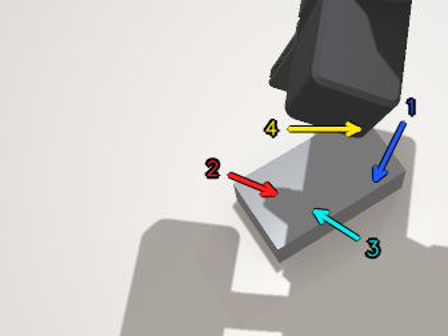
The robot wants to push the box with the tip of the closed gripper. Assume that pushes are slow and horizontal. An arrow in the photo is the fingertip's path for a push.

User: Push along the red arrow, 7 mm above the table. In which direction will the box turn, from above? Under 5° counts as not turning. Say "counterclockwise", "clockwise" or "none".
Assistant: counterclockwise
